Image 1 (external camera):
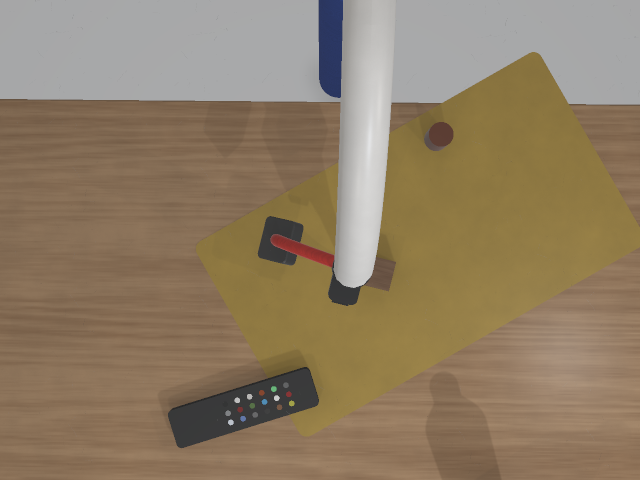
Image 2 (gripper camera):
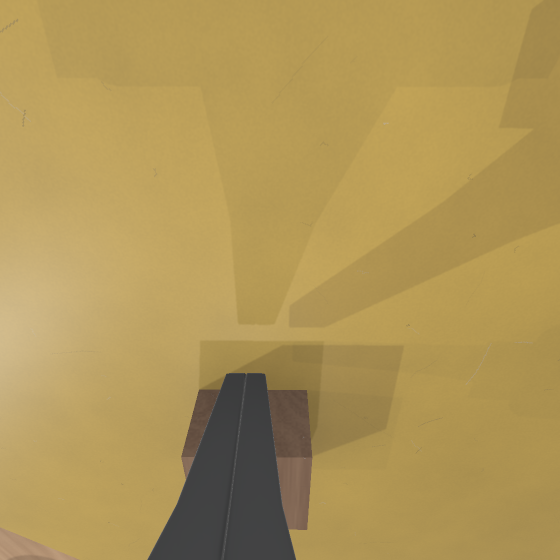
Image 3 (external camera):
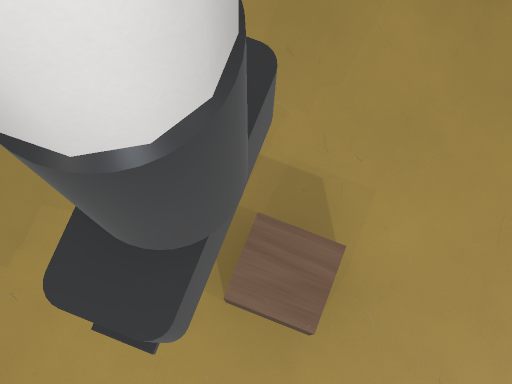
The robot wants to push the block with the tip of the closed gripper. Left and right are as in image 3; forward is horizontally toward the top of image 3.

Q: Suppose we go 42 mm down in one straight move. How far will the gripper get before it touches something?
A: About 16 mm
